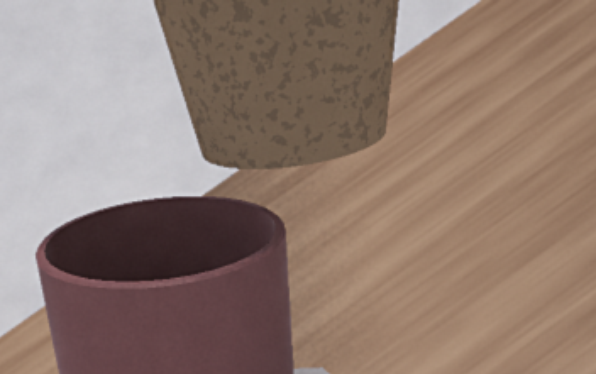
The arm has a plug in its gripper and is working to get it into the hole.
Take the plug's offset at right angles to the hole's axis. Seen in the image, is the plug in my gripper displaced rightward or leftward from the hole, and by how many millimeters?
Rightward, 20.0 mm
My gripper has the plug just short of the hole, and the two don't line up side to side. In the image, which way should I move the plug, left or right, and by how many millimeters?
Left, 20.0 mm
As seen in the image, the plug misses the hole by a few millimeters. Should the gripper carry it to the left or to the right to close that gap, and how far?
To the left, 20.0 mm
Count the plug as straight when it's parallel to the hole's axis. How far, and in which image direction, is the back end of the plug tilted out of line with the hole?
3° to the left
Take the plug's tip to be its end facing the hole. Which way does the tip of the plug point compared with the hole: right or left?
Right
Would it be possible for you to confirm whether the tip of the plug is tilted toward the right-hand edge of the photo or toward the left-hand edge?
It is tilted toward the right-hand edge.
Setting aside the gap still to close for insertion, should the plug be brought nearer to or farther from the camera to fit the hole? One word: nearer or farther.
nearer
